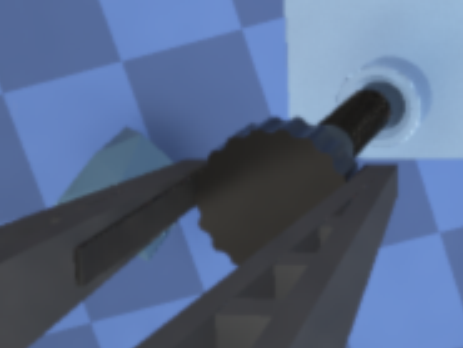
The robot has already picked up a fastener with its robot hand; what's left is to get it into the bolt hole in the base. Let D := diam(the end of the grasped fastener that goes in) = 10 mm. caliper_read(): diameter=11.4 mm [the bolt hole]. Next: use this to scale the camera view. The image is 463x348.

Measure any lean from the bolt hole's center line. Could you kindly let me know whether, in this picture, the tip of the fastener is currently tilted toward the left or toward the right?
The tip is tilted toward the left.

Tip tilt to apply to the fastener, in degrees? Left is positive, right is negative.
-2°

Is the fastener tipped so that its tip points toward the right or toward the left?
Its tip points toward the left.
